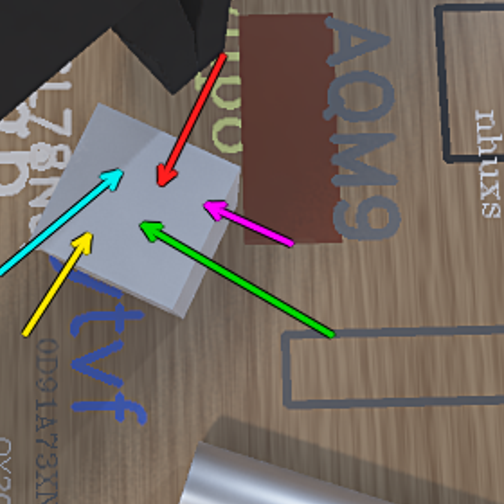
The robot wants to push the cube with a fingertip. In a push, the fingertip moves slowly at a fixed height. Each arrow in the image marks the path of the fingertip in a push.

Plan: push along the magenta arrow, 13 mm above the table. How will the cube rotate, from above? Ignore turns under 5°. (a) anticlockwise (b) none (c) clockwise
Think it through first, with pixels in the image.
The push goes from (290, 243) to (207, 205).
In the image, it goes mostly left.
The center of mass is at (145, 221). Projected to the push's height, it's at (148, 227).
The push's line passes above the center of mass.
Pushing left, above the center of mass, turns it counterclockwise.
Answer: a
